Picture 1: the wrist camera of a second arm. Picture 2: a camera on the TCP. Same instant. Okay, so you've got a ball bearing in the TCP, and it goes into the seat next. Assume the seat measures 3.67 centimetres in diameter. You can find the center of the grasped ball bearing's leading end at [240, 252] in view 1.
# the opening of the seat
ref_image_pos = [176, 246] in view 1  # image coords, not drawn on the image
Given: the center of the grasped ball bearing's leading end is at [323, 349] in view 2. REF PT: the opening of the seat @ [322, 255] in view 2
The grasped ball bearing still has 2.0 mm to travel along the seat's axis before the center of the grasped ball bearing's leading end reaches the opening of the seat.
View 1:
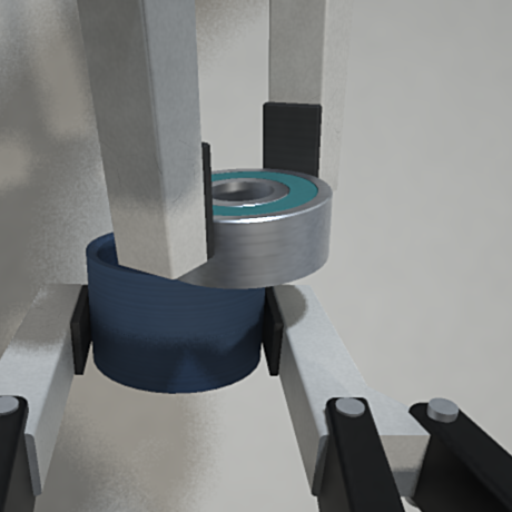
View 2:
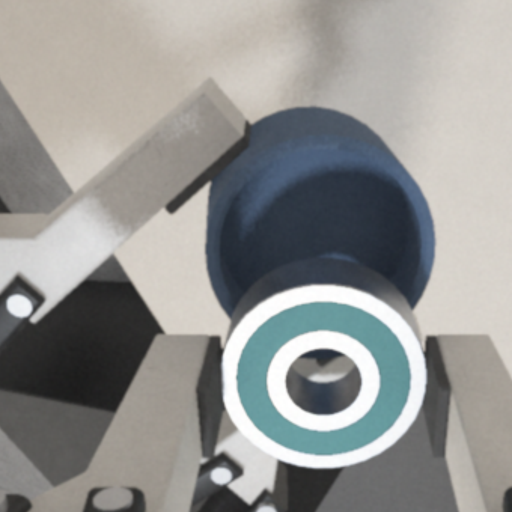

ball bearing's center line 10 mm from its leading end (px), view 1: [240, 206]
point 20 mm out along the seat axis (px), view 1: [176, 156]
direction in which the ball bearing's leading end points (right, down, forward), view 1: [0.07, 0.87, 0.49]
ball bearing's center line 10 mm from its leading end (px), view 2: [323, 374]
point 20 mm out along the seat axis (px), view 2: [335, 297]
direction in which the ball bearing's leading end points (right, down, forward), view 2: [-0.01, -0.52, 0.86]
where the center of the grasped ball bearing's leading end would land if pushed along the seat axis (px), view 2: [322, 345]
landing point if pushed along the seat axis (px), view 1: [240, 261]

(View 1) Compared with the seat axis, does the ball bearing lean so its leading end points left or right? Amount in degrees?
right, 3.4 degrees

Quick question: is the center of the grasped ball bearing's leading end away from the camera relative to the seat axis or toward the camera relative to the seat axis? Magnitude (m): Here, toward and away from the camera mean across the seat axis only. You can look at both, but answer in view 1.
toward, 0.0107 m

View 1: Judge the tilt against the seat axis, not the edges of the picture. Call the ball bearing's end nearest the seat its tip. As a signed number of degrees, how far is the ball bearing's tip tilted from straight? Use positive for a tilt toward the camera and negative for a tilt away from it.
-4.9°

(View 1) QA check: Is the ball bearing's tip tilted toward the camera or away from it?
The tip is tilted 4.9° away from the camera.

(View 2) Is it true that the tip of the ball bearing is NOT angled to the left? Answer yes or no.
yes

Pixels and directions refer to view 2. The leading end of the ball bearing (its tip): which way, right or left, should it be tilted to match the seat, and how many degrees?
Left, 5.9°
